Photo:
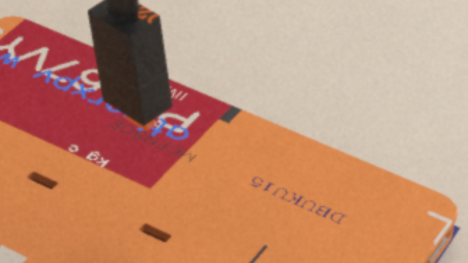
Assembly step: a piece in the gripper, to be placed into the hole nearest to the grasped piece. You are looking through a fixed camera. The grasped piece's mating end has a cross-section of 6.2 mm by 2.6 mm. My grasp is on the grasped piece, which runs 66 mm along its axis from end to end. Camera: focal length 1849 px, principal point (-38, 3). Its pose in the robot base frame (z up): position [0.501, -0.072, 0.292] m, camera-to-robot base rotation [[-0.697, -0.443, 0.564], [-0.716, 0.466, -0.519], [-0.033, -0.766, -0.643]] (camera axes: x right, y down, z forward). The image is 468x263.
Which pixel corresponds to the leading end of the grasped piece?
(140, 121)

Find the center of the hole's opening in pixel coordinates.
(155, 232)

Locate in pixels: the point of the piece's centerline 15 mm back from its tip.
(131, 62)

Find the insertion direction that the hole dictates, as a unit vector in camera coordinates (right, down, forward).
[-0.04, 0.83, 0.56]

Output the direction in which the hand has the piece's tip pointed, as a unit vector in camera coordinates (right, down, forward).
[0.17, 0.79, 0.59]

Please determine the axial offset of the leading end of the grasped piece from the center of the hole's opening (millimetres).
29

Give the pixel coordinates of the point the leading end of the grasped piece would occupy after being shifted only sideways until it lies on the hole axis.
(169, 120)

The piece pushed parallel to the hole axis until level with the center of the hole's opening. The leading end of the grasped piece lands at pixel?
(127, 233)

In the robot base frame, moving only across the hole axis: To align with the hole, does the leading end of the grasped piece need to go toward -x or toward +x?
-x

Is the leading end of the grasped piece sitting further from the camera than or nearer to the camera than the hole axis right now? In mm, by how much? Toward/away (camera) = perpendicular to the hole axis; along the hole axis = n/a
1 mm nearer

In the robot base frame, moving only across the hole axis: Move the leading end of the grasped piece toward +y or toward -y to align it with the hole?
-y

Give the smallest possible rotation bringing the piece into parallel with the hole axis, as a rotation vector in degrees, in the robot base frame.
[11, -7, -1]

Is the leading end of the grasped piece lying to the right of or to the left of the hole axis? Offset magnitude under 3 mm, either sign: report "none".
left

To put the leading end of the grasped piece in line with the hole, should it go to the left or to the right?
right

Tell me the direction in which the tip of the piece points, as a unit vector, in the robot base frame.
[-0.14, -0.06, -0.99]

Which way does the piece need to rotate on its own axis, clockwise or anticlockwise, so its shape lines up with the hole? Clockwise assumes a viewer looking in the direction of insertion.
anticlockwise

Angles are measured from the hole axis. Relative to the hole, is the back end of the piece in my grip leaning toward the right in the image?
No
